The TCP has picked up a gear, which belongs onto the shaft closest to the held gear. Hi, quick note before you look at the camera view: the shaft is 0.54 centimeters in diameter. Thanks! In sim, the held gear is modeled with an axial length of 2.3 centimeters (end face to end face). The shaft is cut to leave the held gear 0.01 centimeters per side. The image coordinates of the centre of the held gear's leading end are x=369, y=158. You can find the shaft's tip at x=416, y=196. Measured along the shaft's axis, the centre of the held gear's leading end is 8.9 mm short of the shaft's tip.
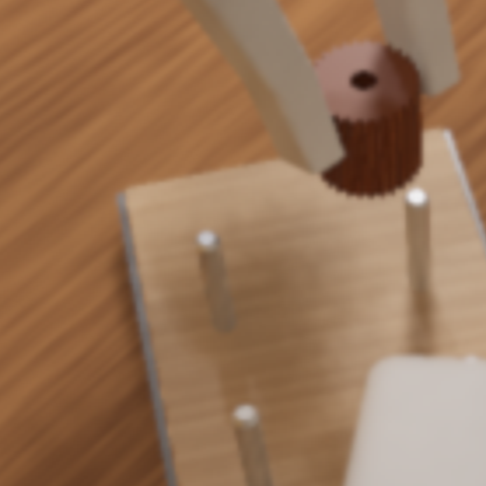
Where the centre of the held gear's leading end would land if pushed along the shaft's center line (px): x=371, y=186
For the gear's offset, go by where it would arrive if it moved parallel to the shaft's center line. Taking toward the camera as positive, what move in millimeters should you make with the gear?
3.5 mm
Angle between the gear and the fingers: 19°
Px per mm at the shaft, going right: 4.7
